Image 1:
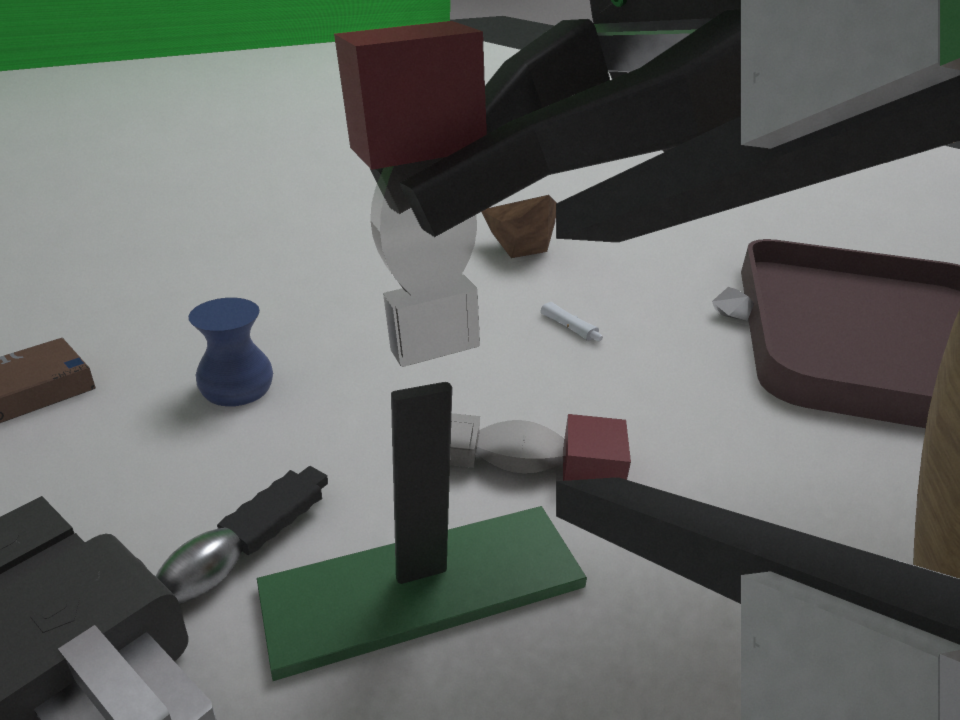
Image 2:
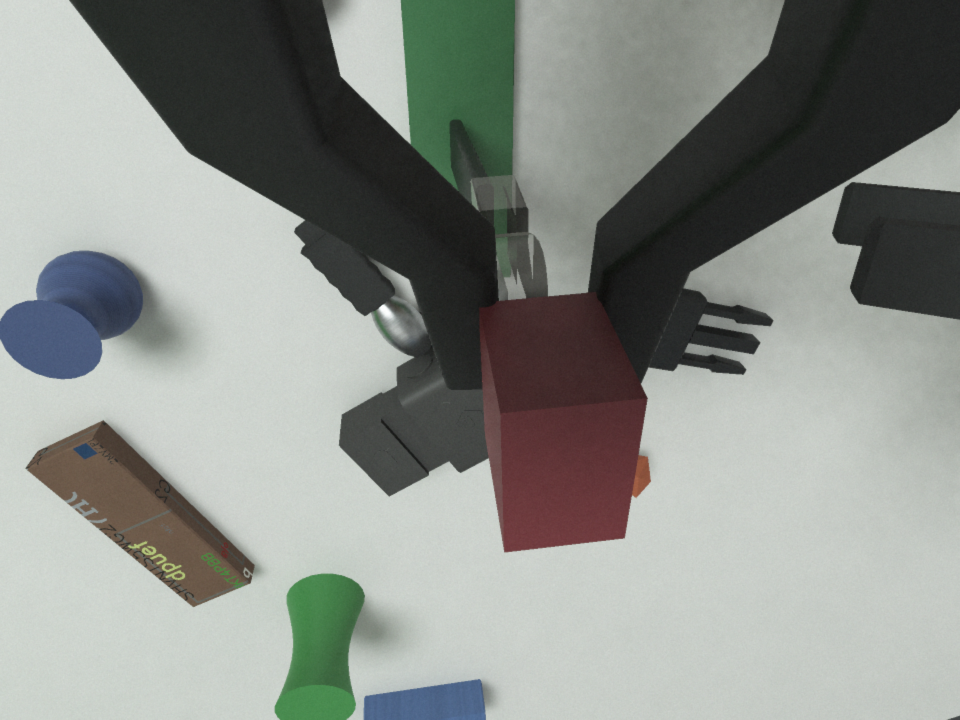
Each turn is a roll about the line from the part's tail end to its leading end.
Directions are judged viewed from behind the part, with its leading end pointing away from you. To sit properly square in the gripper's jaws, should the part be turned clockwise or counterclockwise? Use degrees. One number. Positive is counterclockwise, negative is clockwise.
0.7
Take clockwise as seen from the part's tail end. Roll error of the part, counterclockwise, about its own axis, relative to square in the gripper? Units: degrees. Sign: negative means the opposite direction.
-0.7
